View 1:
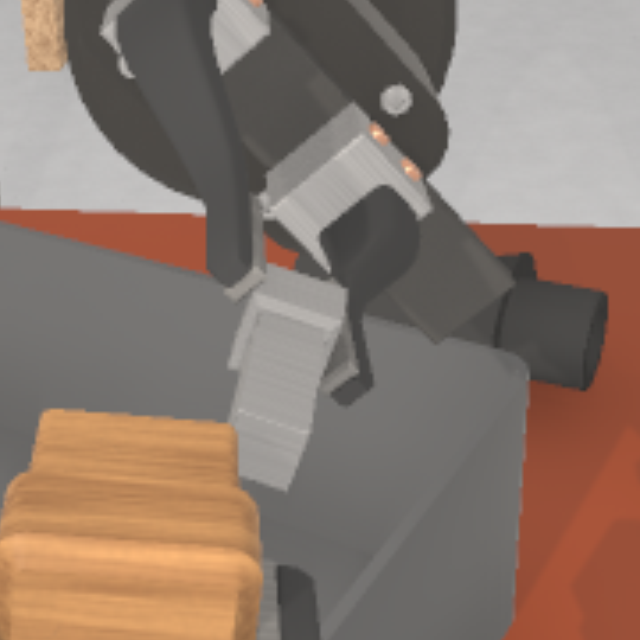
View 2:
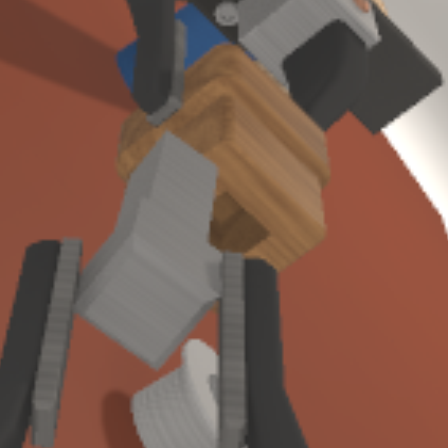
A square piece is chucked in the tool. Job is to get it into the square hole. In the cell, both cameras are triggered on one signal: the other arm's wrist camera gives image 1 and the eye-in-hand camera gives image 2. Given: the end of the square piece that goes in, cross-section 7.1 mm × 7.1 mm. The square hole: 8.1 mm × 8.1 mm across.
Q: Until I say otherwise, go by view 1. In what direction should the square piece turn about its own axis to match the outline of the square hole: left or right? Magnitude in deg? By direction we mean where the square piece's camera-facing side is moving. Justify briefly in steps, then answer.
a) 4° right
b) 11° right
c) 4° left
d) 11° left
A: Across its tip, its midline runs from (227, 439) to (298, 463)
Matched to the square hole, that would run from (225, 445) to (300, 457)
So it's rolled about 11° right
Answer: d
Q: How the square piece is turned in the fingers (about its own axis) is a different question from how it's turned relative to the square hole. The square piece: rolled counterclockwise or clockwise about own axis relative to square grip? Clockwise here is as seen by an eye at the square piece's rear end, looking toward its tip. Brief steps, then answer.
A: Across its tip, its midline runs from (227, 439) to (298, 463)
Square in the fingers, that would run from (238, 425) to (287, 477)
So it's rolled about 32° clockwise
Answer: clockwise
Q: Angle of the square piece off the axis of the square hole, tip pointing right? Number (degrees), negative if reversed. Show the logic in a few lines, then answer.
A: Tip at (262, 451)
20 mm back along its center line: (283, 349)
If it were straight, that would be at (256, 354)
The difference has a component of 27.0 px right
At about 9.39 px/mm, that's 27.0 / 9.39 = 2.9 mm
Its rear end leans asin(2.9 / 20) = 8° that way, so its tip points left
Answer: -8
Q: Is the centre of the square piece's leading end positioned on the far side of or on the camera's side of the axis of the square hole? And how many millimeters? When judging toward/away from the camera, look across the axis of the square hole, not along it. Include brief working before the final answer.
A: View 1: tip at (262, 451), square hole at (132, 498)
View 2: tip at (174, 171), square hole at (223, 231)
Let g be the gap along the axis, d the offset away from view 1's camera, and s the offset to the right in view 1
s ≈ 12.1 mm
In view 1 it looks 5.3 mm out along the axis: 0.54 g - 0.84 d + 0.07 s = 5.3
In view 2 it looks -6.6 mm out along the axis: 0.57 g + 0.5 d - 0.66 s = -6.6
Solving: g = 4.5 mm, d = -2.4 mm
Answer: camera's side, 2.4 mm
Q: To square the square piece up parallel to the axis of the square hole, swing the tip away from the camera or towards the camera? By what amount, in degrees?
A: towards, 2°
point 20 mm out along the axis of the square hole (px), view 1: (141, 393)
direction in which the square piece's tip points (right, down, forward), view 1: [-0.18, 0.42, -0.89]
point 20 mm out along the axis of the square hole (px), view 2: (224, 343)
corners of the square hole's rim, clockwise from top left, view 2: (174, 229), (225, 190), (271, 234), (220, 271)
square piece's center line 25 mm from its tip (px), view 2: (149, 282)
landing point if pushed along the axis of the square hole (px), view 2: (175, 149)
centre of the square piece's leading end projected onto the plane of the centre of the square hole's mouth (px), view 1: (264, 477)
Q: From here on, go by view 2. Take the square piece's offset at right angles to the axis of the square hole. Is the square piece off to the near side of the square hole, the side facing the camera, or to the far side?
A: near
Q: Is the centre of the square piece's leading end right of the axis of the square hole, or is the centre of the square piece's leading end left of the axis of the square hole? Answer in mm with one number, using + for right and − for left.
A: -5.8
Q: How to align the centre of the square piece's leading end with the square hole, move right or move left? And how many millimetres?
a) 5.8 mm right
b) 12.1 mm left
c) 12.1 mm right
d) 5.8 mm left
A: a
